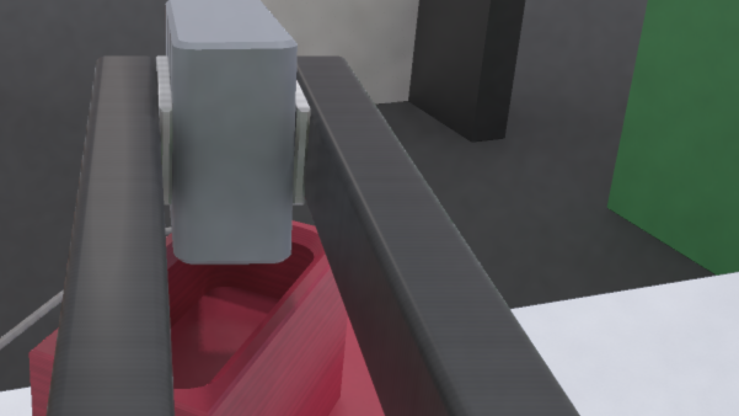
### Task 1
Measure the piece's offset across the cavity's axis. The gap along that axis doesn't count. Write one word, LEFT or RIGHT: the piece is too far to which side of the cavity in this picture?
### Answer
RIGHT
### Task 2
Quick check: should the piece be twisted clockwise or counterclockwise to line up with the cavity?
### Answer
clockwise
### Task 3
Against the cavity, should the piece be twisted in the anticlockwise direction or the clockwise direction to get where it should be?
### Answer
clockwise
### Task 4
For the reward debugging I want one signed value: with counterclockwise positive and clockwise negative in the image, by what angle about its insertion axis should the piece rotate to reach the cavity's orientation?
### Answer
-31°
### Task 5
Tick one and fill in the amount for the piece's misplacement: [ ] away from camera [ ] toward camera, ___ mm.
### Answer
Away from camera, 4.9 mm
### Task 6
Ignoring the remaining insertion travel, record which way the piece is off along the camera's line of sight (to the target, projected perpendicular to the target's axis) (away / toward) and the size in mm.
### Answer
Away, 4.9 mm
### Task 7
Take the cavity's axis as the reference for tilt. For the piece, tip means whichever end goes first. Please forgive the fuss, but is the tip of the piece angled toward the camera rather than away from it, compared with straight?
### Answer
Yes
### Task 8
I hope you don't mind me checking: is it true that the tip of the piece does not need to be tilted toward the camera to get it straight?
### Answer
Yes
